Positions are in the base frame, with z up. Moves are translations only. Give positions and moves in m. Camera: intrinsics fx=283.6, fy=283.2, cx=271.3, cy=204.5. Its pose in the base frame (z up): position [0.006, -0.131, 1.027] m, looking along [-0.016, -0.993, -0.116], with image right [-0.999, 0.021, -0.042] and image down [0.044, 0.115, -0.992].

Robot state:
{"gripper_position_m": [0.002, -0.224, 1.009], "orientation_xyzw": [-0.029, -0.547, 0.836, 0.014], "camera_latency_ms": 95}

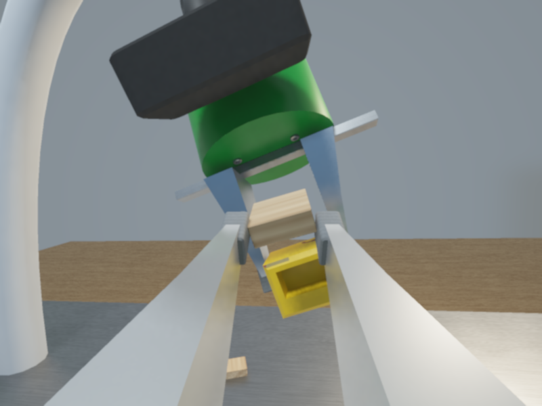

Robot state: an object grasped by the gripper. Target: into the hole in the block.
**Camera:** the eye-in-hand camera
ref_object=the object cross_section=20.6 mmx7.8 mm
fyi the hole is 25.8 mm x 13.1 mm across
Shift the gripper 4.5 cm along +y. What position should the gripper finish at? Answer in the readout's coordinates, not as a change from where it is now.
[0.002, -0.179, 1.009]
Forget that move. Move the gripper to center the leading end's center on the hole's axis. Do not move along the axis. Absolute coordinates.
[-0.006, -0.221, 0.975]
